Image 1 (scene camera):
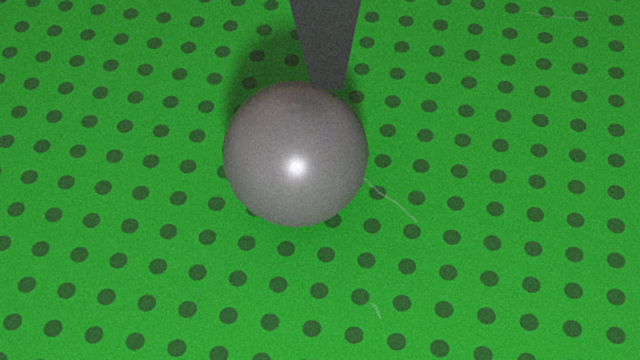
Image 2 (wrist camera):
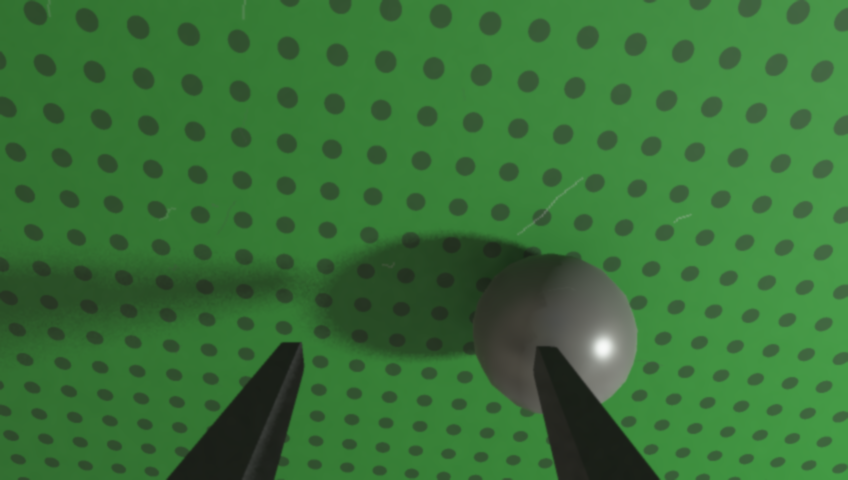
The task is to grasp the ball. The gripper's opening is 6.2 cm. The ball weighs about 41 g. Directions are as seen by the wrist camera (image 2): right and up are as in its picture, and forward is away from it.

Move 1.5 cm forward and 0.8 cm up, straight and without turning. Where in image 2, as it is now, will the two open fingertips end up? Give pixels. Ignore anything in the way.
(315, 317) and (523, 320)

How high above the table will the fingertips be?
3.5 cm

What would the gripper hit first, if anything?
The ball
